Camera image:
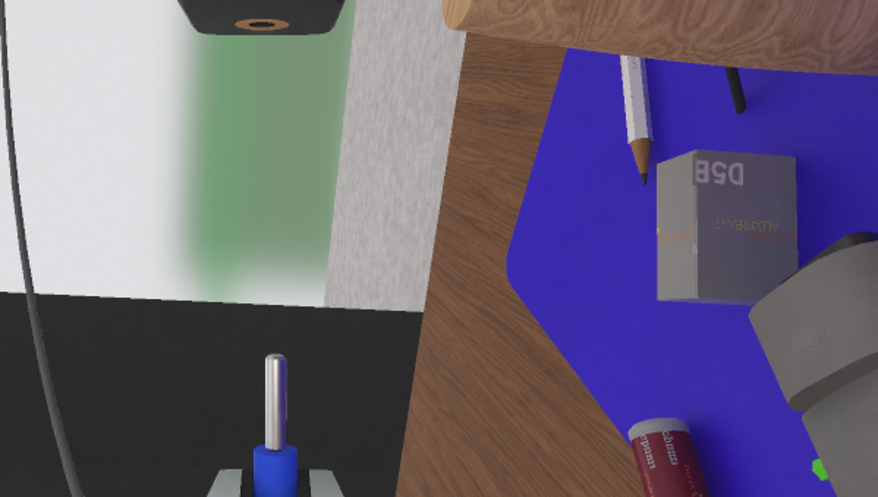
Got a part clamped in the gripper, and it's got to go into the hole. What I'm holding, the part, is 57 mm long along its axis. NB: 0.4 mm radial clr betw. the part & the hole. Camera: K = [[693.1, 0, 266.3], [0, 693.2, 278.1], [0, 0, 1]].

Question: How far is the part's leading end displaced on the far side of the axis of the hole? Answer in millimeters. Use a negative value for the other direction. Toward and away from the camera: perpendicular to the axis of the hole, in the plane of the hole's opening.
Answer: -1
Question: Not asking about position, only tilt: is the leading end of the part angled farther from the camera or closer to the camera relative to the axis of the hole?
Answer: Farther
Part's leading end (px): (275, 355)
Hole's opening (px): (262, 24)
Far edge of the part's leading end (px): (275, 354)
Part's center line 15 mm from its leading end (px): (275, 434)
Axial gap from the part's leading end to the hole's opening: 60 mm
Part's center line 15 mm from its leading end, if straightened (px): (275, 431)
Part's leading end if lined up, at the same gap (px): (262, 353)
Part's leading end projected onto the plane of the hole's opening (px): (276, 23)
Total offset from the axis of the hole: 3 mm
